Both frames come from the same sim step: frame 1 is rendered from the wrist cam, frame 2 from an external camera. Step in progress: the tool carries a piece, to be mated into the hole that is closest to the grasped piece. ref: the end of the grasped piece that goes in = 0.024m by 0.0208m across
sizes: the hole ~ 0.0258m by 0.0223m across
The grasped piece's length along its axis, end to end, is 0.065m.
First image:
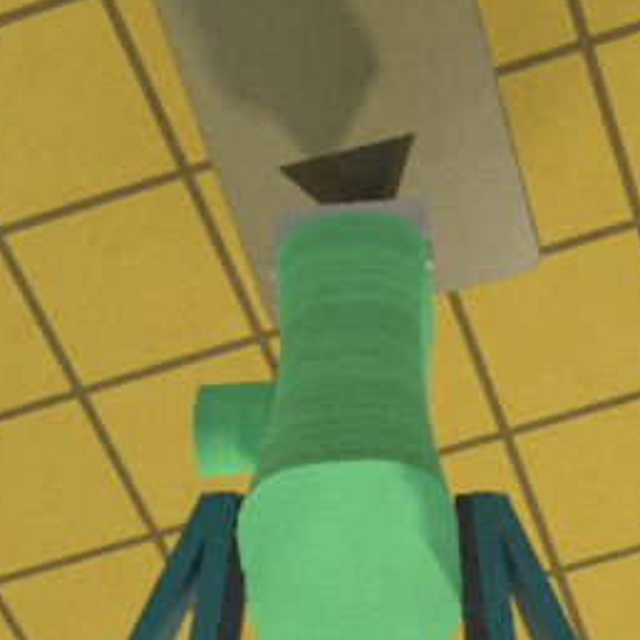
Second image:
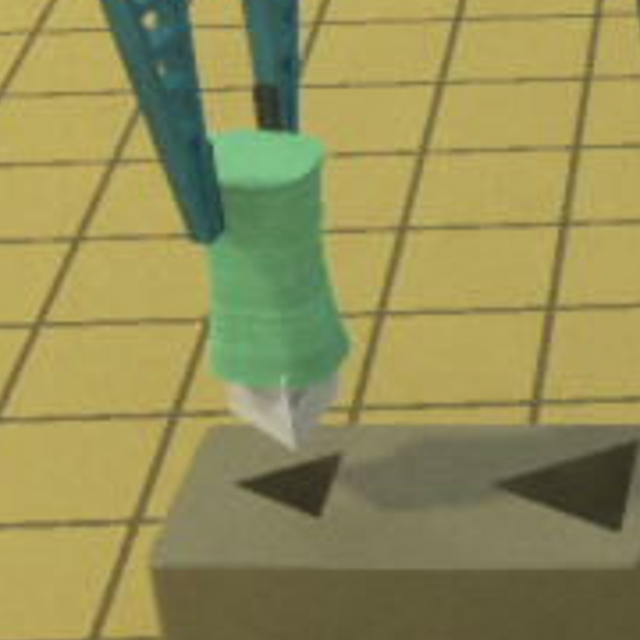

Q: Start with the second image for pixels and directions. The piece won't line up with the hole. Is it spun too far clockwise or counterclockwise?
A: It's spun 11° too far clockwise.

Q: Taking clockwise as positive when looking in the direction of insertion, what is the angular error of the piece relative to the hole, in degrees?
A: 11°
